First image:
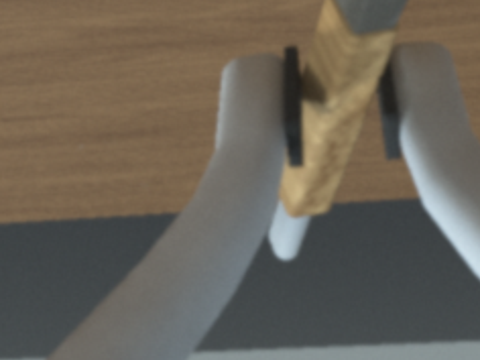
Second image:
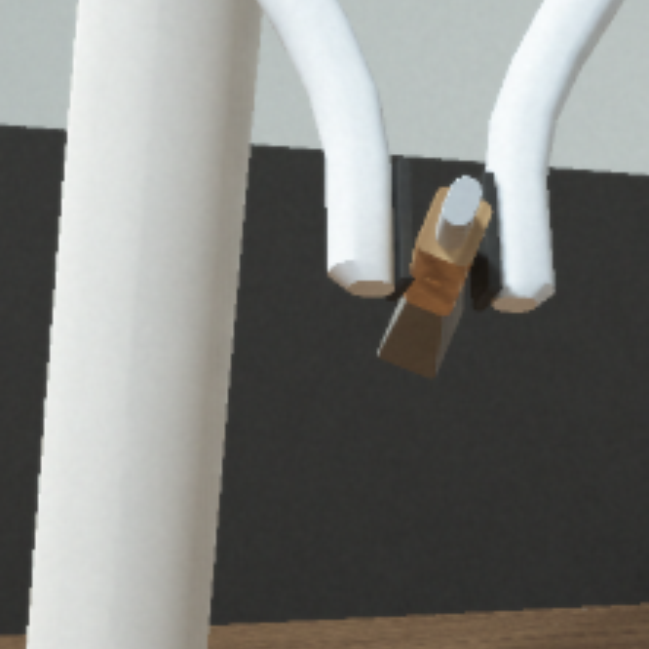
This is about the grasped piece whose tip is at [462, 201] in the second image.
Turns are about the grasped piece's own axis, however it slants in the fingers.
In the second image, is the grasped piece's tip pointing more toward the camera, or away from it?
toward
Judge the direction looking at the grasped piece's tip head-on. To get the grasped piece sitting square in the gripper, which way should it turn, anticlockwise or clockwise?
anticlockwise
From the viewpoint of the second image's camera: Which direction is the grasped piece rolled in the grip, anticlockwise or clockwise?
clockwise
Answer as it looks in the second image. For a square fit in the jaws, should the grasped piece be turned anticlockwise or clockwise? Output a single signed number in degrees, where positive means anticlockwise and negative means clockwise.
19
